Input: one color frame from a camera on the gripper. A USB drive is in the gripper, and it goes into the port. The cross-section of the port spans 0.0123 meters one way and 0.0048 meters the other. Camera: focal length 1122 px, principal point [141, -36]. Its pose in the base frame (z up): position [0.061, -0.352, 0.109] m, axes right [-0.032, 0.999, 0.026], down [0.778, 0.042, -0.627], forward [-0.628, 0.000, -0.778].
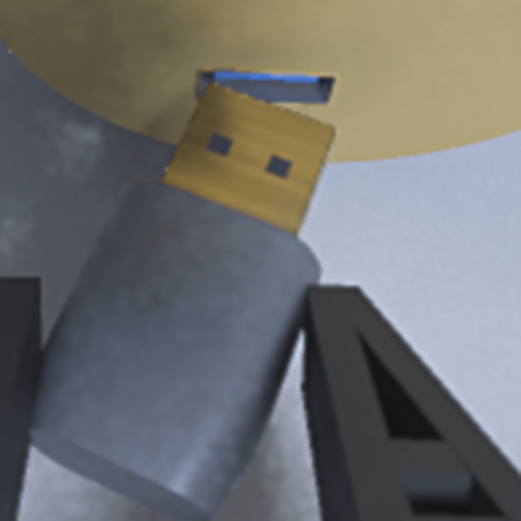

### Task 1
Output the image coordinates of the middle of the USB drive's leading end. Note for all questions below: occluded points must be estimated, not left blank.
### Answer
[270, 115]
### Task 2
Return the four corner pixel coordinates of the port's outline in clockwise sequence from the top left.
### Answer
[201, 70], [336, 76], [328, 104], [198, 98]
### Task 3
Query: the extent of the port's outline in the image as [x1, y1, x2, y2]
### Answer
[198, 70, 336, 104]
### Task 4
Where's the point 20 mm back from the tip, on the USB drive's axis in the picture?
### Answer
[184, 318]
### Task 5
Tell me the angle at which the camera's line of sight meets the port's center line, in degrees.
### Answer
57
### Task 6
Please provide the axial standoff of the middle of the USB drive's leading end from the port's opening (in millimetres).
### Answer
4.4
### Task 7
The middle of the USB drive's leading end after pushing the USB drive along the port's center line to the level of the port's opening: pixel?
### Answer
[268, 73]
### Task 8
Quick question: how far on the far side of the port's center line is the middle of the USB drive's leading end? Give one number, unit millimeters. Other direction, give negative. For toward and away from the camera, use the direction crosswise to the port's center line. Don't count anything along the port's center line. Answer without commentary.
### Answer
-2.4
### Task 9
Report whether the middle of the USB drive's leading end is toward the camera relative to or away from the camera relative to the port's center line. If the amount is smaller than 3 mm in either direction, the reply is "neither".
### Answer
neither
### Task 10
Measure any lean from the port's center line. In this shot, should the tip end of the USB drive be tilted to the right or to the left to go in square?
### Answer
It should be tilted to the left.
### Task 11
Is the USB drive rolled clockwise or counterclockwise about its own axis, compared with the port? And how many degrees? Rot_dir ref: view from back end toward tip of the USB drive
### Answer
2° counterclockwise
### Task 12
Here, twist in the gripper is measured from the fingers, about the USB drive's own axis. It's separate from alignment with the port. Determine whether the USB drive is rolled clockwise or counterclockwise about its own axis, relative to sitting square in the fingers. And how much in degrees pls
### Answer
0°
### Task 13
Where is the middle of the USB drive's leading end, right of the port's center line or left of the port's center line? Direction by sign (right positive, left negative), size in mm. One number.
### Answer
+0.3
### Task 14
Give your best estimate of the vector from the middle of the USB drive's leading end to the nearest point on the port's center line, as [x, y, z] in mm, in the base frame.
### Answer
[0.0, 0.1, -2.4]
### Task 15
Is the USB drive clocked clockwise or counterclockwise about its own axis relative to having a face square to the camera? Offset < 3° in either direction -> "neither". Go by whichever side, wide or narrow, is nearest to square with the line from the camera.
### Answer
Counterclockwise
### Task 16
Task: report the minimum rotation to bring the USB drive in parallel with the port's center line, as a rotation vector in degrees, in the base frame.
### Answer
[0, -1, 22]
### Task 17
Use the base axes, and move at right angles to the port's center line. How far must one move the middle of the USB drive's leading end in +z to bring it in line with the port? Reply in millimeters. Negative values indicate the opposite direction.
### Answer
-2.4
